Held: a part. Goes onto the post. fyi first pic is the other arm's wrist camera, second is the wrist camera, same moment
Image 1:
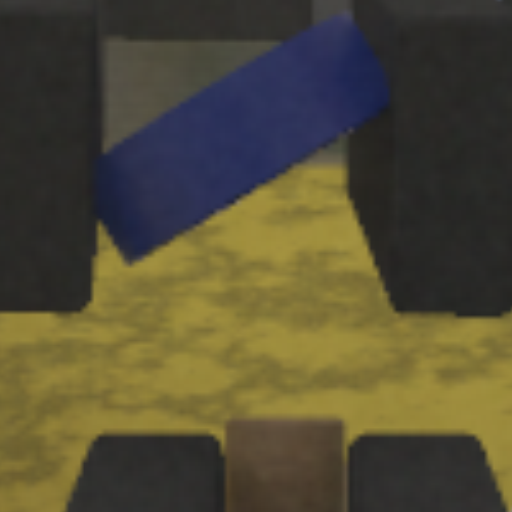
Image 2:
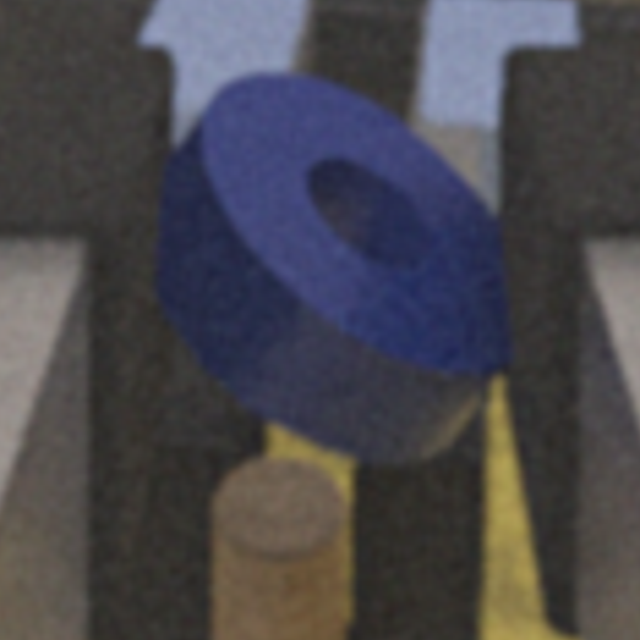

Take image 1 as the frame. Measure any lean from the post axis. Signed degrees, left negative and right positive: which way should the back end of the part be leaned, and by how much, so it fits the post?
+31°
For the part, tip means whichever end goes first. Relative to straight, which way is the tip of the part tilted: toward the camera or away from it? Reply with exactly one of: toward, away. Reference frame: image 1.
away
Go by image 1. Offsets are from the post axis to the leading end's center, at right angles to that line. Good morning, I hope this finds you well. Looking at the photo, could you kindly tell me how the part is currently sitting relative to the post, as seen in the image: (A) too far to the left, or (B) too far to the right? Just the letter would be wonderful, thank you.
A
